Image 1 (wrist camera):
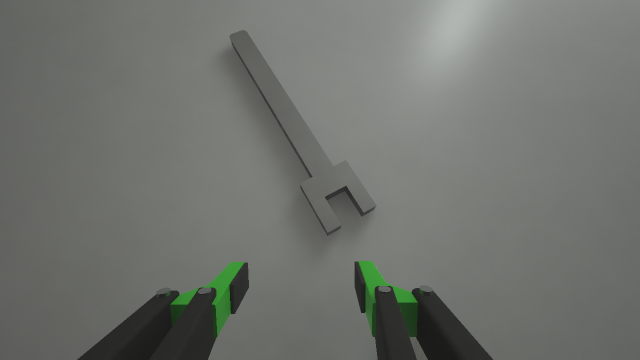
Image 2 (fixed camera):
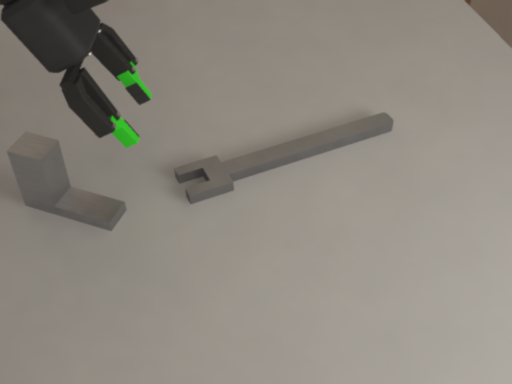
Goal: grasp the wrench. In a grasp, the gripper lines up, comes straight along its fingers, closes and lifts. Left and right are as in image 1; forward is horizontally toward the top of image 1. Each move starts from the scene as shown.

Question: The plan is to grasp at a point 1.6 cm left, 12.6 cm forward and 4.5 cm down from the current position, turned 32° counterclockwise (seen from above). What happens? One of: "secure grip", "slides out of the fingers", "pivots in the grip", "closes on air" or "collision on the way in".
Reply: secure grip

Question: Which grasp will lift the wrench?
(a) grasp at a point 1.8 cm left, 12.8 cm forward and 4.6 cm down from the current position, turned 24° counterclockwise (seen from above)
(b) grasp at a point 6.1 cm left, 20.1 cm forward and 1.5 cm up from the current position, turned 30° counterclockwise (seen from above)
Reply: (a)

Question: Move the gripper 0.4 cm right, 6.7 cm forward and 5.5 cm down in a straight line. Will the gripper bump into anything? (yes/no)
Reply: yes

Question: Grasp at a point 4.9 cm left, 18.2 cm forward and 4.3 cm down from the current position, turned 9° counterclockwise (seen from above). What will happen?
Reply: It slips out of the fingers as they lift.

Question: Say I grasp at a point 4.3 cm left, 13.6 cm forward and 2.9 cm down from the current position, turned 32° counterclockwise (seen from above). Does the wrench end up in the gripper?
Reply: No.

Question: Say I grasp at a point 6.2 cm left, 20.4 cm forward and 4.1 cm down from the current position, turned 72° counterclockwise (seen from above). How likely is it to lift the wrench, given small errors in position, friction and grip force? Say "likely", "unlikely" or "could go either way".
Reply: unlikely

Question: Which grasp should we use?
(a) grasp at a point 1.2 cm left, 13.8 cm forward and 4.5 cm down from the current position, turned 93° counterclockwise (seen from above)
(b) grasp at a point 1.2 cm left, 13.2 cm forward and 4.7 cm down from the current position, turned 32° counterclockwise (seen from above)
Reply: (b)

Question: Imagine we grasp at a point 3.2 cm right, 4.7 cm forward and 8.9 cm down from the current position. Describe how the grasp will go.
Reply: A finger hits the table on the way in.

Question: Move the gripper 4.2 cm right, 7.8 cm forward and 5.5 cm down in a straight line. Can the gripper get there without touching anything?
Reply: No

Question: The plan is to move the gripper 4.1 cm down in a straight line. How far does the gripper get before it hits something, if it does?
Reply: All the way

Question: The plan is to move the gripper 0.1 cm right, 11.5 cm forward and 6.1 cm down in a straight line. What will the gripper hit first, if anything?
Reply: The wrench
